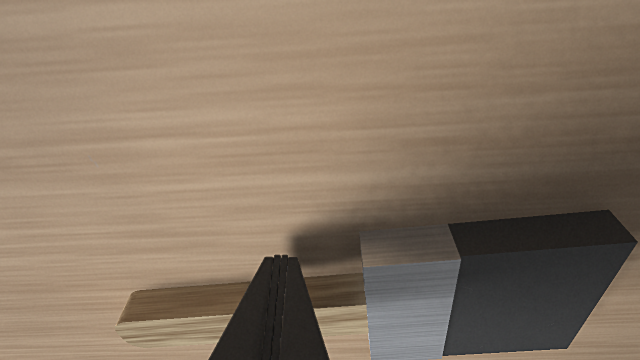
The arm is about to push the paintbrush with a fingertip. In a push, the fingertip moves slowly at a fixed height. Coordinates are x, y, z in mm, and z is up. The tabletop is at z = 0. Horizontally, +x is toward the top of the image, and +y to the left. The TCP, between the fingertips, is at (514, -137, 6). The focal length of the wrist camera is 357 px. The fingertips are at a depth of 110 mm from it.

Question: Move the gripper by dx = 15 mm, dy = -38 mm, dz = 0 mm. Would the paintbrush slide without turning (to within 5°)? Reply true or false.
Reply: false

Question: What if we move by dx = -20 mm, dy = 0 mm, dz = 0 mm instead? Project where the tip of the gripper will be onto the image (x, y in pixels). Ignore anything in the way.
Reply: (286, 305)

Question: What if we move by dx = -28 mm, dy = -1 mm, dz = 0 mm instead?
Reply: (291, 318)

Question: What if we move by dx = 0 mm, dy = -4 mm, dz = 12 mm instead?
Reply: (294, 304)

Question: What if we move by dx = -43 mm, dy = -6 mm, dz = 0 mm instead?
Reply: (306, 339)
